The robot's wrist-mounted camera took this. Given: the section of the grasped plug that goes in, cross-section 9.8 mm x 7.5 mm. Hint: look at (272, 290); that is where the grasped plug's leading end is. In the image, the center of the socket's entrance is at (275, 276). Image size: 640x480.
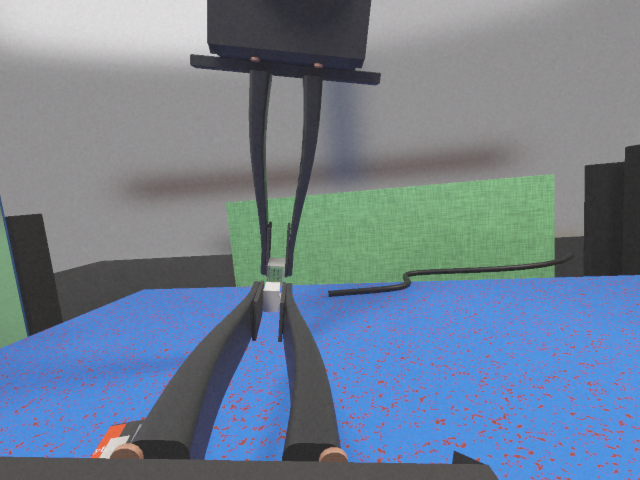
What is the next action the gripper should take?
It's lined up and straight, so push it straight in.
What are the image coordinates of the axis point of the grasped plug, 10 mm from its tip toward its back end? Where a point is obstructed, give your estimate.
(271, 297)
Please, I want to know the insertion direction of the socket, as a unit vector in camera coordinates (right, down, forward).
[-0.06, -0.19, 0.98]
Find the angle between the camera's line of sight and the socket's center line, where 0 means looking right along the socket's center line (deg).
16.2
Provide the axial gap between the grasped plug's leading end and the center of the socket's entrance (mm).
29
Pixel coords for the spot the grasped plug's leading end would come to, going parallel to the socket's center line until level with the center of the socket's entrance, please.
(275, 275)
